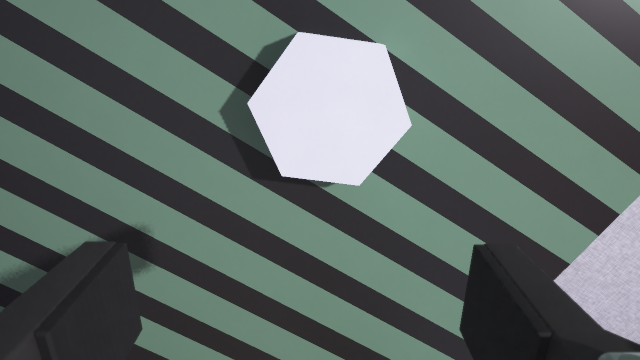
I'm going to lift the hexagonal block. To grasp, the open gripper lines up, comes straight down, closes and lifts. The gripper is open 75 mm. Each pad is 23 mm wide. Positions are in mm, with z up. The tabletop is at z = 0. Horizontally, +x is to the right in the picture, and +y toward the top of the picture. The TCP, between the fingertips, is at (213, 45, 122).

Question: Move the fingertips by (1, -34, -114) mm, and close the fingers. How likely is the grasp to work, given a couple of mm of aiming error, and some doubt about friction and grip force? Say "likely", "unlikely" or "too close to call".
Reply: unlikely

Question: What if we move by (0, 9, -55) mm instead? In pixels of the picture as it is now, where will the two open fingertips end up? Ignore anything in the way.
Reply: (197, 169) and (414, 171)

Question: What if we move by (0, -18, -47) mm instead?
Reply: (200, 249) and (412, 250)

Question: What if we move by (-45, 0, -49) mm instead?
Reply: (62, 200) and (284, 201)

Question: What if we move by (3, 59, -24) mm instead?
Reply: (151, 7) and (476, 11)

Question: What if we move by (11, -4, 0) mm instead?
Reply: (184, 300) and (508, 301)
